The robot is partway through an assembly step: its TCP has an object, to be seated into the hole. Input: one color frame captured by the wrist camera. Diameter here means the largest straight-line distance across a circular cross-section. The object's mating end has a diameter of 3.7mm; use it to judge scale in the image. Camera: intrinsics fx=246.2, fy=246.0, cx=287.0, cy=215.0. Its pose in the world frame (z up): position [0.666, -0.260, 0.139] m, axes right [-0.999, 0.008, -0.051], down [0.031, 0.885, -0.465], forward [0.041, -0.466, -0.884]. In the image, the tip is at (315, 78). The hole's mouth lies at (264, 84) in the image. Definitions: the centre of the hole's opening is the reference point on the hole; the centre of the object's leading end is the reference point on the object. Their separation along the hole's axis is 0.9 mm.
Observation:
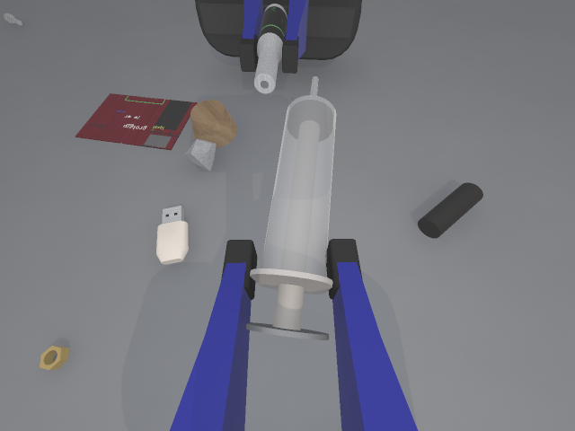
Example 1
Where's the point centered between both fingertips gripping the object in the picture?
(291, 248)
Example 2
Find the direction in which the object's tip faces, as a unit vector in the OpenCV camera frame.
[0.13, -0.92, 0.37]
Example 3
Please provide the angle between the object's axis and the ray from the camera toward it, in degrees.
39°
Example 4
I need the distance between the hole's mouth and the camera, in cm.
14.7 cm
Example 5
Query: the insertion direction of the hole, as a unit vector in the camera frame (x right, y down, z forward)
[0.06, -0.88, 0.48]
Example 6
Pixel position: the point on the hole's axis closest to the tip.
(264, 85)
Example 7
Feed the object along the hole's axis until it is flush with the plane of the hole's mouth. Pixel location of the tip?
(315, 77)
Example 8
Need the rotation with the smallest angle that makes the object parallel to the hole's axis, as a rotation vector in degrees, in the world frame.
[6, 0, 4]
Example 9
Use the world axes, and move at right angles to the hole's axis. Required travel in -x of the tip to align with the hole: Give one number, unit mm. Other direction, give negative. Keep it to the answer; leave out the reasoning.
-26
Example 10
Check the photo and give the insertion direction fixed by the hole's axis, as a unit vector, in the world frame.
[-0.06, -1.00, -0.02]
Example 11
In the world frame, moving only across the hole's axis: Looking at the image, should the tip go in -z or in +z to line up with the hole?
-z
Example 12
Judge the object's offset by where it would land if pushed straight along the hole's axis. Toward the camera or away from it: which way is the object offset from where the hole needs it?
Toward
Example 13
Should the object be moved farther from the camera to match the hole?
Yes
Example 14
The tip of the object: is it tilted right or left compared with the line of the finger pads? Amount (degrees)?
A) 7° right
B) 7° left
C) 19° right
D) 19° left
A
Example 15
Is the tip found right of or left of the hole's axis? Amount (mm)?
right, 26 mm
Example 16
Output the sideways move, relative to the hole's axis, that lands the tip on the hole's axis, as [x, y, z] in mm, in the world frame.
[26.5, -1.6, -3.4]
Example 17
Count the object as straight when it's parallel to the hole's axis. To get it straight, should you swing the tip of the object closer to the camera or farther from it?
farther
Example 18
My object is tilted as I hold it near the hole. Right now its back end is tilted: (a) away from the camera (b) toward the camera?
a
